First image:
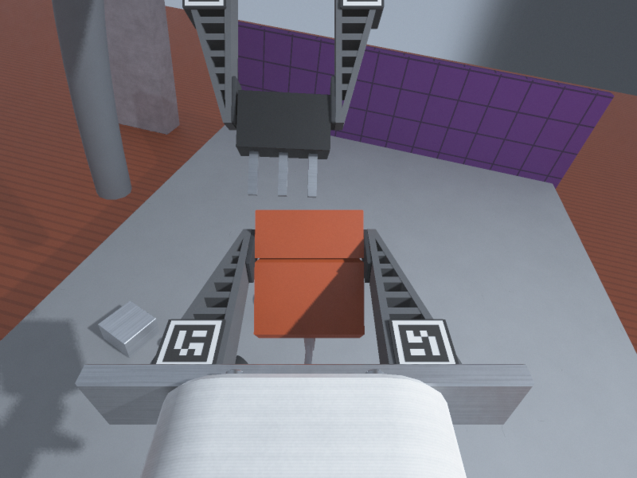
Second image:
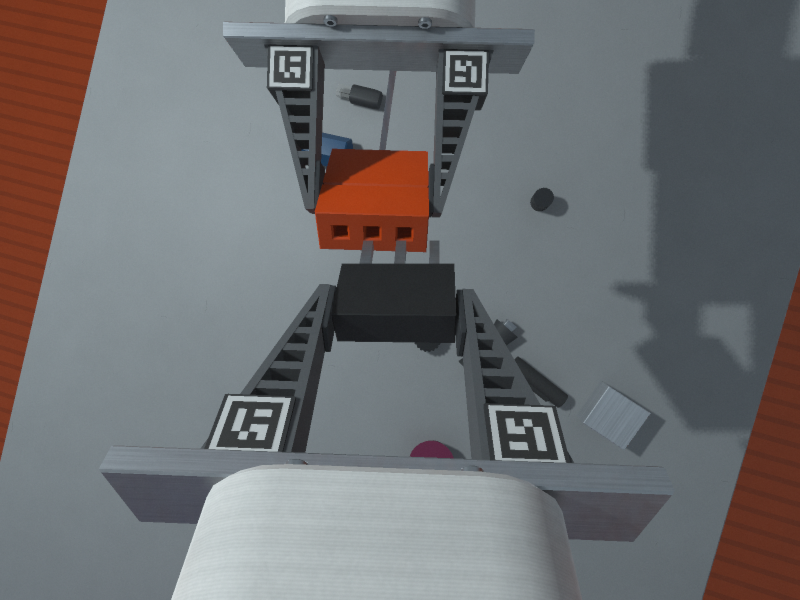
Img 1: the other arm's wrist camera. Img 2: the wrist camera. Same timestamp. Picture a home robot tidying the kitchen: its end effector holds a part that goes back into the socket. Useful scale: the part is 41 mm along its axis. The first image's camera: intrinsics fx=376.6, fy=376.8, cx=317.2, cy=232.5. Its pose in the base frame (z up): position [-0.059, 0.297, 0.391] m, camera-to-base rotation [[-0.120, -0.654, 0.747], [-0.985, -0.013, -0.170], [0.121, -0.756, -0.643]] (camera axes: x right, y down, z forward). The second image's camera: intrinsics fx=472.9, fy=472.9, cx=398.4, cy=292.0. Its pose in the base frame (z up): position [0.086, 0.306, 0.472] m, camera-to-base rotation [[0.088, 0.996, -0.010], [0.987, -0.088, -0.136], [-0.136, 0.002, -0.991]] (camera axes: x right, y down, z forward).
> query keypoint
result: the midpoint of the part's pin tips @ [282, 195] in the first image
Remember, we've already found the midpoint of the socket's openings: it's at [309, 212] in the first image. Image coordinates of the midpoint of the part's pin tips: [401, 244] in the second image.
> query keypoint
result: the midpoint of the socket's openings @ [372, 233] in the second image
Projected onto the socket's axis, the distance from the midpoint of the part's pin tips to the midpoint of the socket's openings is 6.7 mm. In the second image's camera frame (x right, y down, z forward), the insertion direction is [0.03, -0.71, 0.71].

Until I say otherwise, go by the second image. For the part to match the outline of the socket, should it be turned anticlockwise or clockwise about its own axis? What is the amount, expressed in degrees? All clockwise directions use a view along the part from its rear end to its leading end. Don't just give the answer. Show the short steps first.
Across its leading end, its midline runs from [363, 244] to [439, 244]
Matched to the socket, that would run from [363, 242] to [439, 246]
So it's rolled about 4° anticlockwise
So: clockwise, 4°

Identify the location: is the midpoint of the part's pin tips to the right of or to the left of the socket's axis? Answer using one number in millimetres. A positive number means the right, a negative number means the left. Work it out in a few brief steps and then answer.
Leading end at [401, 244], socket at [372, 233]
Gap along the axis ≈ 6.7 mm
Pushed straight in, it lands at [402, 233]
Its miss has a component of 29.6 px to the right
Scale that way ≈ 2.67 px/mm
Offset = 29.6 / 2.67 = 11.1 mm
So: 11.1

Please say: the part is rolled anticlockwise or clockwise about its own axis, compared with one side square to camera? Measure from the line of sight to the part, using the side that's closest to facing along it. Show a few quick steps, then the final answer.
Across its leading end, its midline runs from [363, 244] to [439, 244]
Square to the camera, that would run from [363, 241] to [439, 247]
So it's rolled about 7° anticlockwise
So: anticlockwise

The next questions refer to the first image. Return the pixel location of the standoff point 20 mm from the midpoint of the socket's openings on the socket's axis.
[309, 164]

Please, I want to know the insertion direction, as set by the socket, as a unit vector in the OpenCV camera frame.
[0.00, 1.00, -0.07]

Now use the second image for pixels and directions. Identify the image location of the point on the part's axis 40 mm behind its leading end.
[394, 327]

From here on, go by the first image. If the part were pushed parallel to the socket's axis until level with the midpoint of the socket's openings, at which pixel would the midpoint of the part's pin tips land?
[282, 212]
